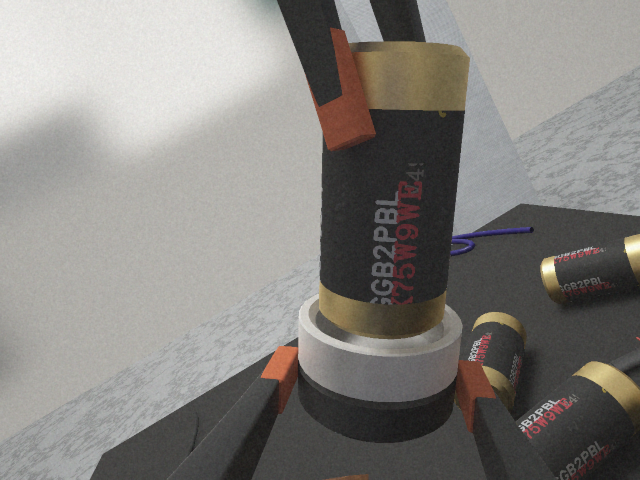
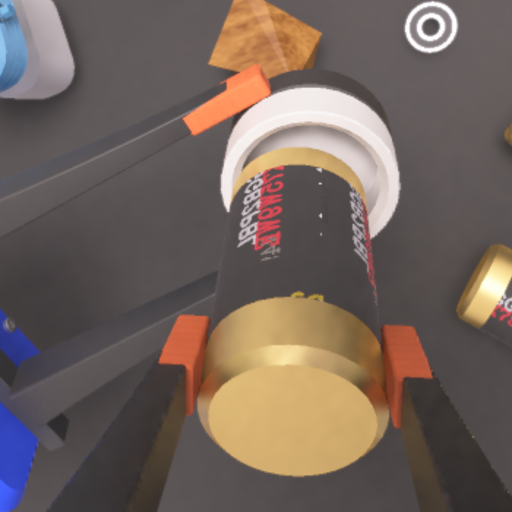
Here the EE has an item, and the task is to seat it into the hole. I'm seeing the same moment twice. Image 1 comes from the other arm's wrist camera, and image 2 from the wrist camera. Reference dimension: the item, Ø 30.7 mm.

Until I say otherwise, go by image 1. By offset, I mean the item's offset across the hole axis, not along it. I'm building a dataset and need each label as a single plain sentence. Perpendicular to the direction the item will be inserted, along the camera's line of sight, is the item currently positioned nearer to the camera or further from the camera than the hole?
It is positioned nearer to the camera.
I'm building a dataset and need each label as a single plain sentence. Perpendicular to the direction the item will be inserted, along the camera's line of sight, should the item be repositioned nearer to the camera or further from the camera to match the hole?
It should be repositioned further from the camera.
